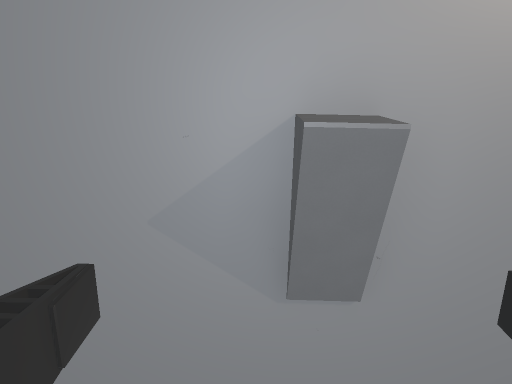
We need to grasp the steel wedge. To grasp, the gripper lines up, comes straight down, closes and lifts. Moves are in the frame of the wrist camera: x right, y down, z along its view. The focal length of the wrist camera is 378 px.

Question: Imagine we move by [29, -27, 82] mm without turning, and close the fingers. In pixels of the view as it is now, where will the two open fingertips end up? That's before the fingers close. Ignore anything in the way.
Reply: [226, 192] and [450, 195]

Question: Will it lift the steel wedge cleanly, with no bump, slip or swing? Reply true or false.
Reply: true
